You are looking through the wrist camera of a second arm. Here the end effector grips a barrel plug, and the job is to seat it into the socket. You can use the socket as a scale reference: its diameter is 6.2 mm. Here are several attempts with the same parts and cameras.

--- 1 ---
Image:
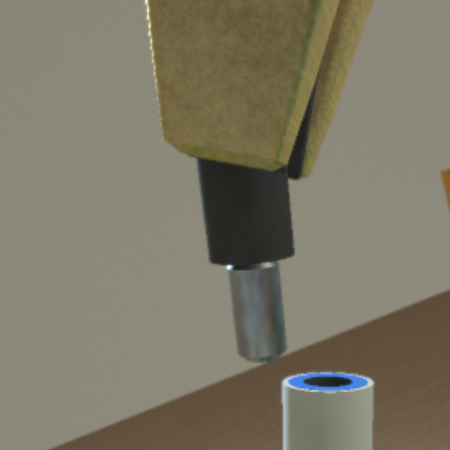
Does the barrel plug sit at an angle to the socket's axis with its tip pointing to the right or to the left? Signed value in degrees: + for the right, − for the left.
+5.0

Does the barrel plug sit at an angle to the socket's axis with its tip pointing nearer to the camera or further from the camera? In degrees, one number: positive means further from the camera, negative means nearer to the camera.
+6.0

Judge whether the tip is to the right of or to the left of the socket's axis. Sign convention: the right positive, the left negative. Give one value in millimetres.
-7.6

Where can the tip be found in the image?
(263, 357)

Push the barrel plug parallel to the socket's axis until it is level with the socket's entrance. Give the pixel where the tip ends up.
(263, 399)

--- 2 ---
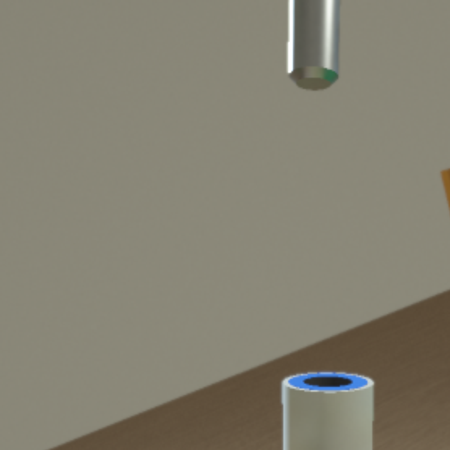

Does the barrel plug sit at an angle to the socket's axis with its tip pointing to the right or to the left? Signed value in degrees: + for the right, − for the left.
-0.9

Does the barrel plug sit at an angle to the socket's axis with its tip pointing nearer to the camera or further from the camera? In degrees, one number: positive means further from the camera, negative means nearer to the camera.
-11.0

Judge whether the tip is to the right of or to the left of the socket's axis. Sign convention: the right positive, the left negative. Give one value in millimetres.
-1.9

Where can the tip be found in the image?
(313, 83)

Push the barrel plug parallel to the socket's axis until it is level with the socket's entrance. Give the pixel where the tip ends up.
(312, 386)

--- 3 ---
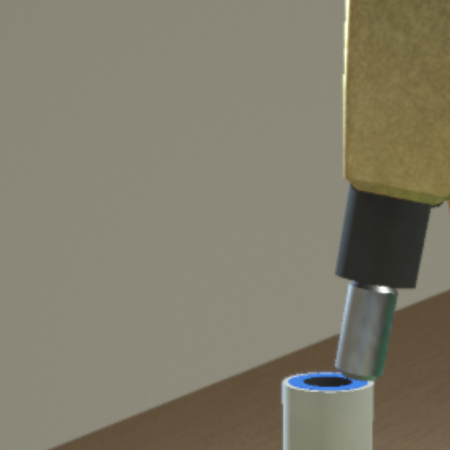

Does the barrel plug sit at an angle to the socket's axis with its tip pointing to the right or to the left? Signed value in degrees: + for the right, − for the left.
-8.9

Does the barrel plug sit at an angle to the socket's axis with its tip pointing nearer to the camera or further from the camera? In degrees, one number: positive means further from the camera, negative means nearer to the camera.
+2.0

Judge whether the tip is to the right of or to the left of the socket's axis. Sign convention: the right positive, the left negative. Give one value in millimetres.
+3.5

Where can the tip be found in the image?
(357, 376)

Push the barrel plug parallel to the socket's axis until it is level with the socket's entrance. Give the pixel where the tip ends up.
(357, 395)
